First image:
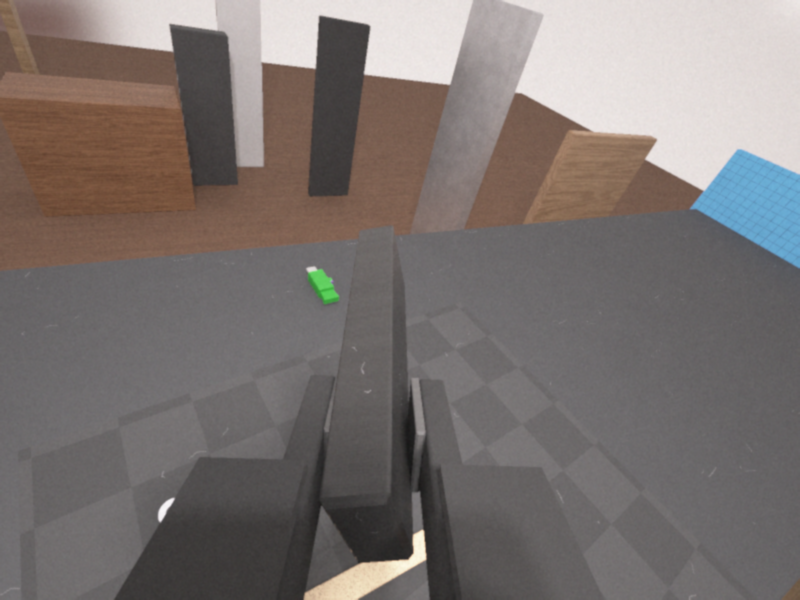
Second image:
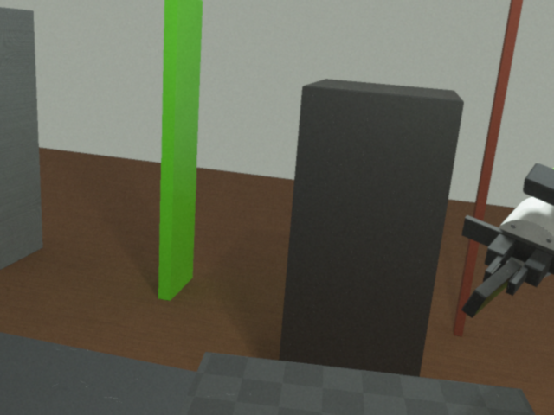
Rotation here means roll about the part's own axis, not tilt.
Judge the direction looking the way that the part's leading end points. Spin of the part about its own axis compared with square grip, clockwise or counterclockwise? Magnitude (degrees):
Counterclockwise, 13 deg
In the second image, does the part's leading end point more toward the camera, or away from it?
Toward
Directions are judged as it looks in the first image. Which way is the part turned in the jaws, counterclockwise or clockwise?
Counterclockwise
